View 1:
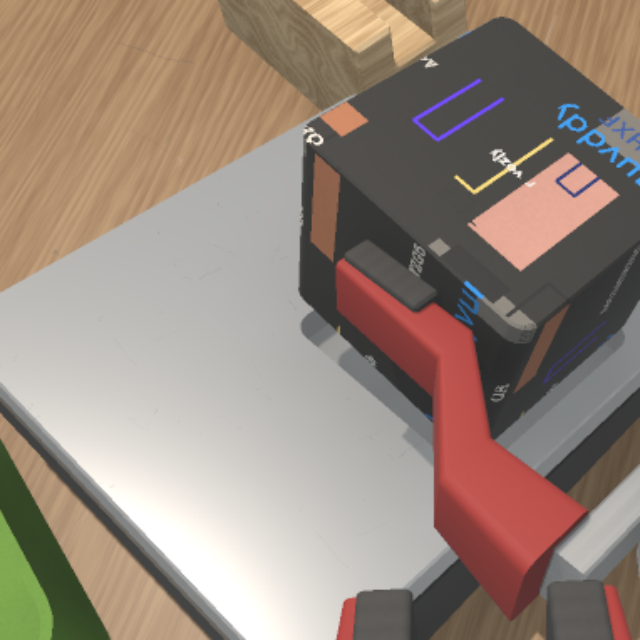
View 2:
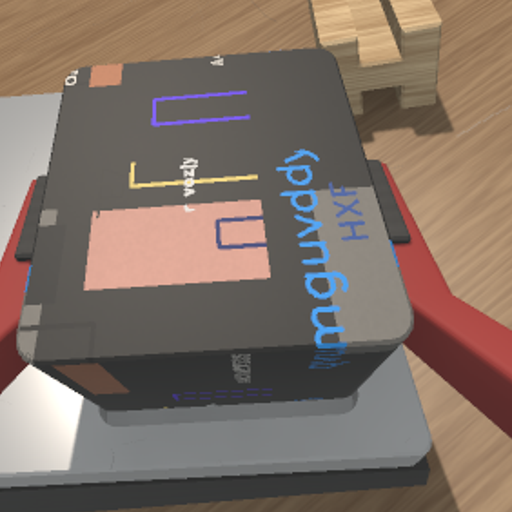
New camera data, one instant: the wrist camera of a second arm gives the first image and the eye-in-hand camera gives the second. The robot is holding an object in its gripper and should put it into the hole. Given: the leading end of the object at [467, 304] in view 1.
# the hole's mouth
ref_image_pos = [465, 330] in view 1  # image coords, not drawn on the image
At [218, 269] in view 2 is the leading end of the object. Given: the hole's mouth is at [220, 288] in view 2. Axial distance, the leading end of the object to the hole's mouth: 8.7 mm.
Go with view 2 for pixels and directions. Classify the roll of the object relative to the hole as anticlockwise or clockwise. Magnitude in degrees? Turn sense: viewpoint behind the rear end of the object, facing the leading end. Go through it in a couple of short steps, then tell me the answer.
Across its leading end, its midline runs from [105, 277] to [332, 262]
Matched to the hole, that would run from [105, 277] to [332, 262]
So it's rolled about 0°
=> 0 deg

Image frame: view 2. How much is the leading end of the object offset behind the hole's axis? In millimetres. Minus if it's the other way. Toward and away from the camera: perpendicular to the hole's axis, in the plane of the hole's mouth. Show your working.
View 2: leading end at [218, 269], hole at [220, 288]
View 1: leading end at [467, 304], hole at [465, 330]
Let g be the gap along the axis, d the offset away from view 2's camera, and s the offset to the right in view 2
s ≈ 0.0 mm
In view 2 it looks 4.2 mm out along the axis: 0.42 g + 0.91 d = 4.2
In view 1 it looks 5.8 mm out along the axis: 0.63 g + 0.42 d + 0.65 s = 5.8
Solving: g = 8.9 mm, d = 0.5 mm
=> 0.5

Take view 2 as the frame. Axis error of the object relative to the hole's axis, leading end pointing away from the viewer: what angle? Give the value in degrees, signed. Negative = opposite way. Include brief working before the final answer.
Leading end at [218, 269]
30 mm back along its center line: [210, 214]
If it were straight, that would be at [209, 197]
The difference has a component of 16.1 px toward the viewer
At about 4.38 px/mm, that's 16.1 / 4.38 = 3.7 mm
Its rear end leans asin(3.7 / 30) = 7° that way, so its leading end points away from the viewer
=> 7
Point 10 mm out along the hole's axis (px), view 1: [469, 302]
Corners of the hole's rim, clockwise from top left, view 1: [291, 325], [460, 209], [632, 336], [472, 480]
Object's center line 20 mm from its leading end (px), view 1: [485, 247]
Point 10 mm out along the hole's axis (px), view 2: [217, 269]
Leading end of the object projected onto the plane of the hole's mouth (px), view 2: [220, 286]
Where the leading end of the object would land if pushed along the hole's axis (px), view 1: [463, 329]

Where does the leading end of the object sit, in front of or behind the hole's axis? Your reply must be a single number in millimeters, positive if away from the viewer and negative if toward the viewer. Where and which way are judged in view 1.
0.3

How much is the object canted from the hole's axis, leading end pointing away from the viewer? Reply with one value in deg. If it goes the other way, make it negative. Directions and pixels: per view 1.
4

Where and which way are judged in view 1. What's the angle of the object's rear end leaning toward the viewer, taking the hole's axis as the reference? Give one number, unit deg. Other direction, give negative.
4
